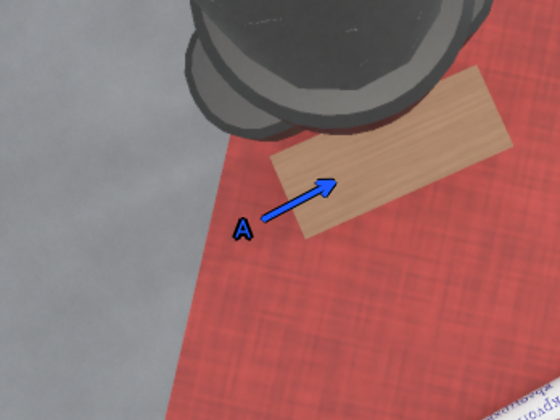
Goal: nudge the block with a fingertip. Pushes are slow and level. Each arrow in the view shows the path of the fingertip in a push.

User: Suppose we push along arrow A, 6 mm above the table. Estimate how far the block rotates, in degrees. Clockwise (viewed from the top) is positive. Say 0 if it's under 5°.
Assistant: 0
